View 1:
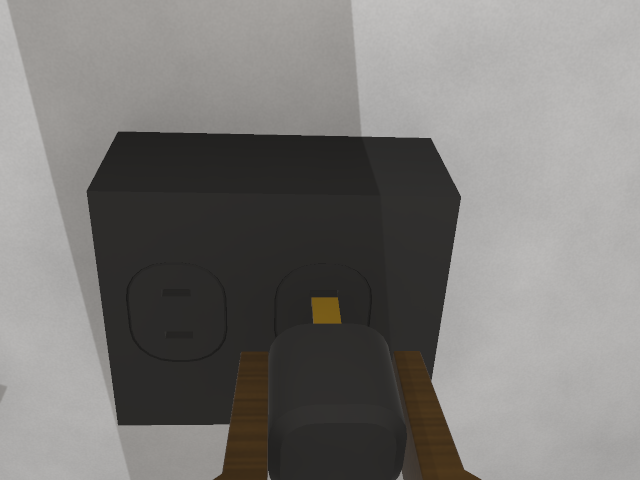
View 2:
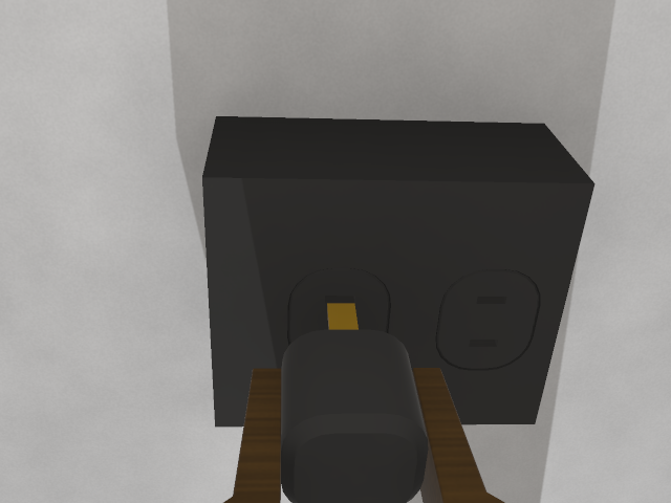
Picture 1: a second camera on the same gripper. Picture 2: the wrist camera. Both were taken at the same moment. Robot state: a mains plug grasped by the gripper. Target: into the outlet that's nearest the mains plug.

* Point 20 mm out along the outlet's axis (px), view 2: (344, 377)

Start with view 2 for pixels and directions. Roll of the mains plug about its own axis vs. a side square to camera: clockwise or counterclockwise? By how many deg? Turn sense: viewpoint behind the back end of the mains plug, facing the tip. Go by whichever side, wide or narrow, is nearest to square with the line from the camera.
Clockwise, 8°
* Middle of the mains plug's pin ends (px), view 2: (339, 327)
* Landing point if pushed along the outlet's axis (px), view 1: (322, 314)
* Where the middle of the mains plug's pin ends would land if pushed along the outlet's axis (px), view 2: (338, 321)

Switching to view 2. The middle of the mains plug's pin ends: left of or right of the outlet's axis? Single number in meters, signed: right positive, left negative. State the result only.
0.0000
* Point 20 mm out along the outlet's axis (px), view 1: (328, 367)
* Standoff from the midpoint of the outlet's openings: 0.0023 m
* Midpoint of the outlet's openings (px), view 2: (338, 321)
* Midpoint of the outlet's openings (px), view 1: (322, 314)
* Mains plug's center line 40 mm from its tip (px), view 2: (352, 455)
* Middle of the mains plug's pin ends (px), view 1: (323, 320)
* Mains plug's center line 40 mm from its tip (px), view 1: (335, 443)

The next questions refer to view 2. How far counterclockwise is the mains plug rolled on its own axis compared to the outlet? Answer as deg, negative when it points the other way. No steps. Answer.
0

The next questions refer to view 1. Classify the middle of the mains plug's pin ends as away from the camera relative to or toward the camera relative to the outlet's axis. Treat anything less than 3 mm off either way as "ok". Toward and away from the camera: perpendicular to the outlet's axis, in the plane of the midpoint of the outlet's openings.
ok
